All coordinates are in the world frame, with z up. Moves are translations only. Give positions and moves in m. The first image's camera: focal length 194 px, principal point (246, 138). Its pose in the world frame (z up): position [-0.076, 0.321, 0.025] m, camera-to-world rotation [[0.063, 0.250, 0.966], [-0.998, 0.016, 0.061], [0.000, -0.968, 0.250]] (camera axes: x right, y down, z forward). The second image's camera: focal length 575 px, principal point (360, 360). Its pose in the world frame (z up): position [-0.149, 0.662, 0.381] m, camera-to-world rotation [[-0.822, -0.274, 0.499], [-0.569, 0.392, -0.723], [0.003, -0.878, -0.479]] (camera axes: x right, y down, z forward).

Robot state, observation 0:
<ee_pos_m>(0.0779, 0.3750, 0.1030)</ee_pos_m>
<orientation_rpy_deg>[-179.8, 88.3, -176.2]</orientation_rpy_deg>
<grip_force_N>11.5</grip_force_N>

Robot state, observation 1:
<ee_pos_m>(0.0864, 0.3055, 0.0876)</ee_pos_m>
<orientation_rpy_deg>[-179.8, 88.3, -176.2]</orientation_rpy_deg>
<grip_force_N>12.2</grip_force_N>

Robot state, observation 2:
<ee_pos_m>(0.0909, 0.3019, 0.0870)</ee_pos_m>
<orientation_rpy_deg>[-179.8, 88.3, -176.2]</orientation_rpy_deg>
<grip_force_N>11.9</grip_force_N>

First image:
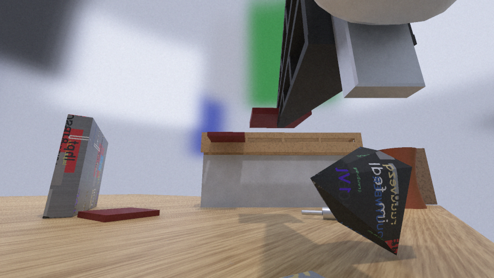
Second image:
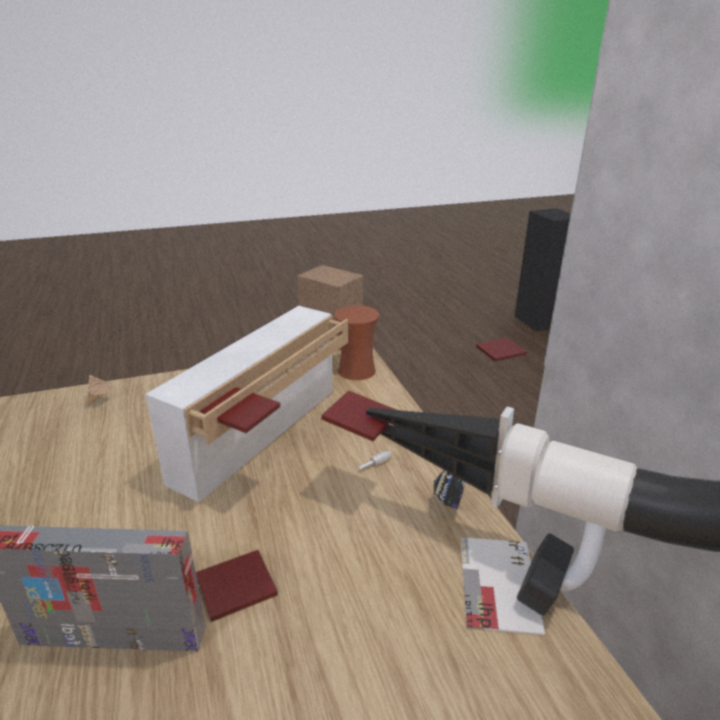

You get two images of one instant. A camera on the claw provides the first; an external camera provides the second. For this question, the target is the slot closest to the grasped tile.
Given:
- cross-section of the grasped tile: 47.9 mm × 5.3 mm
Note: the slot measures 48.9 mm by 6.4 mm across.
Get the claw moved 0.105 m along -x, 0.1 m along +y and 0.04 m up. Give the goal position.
(-0.0141, 0.4019, 0.1270)

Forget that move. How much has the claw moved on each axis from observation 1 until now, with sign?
(0.0045, -0.0036, -0.0006)
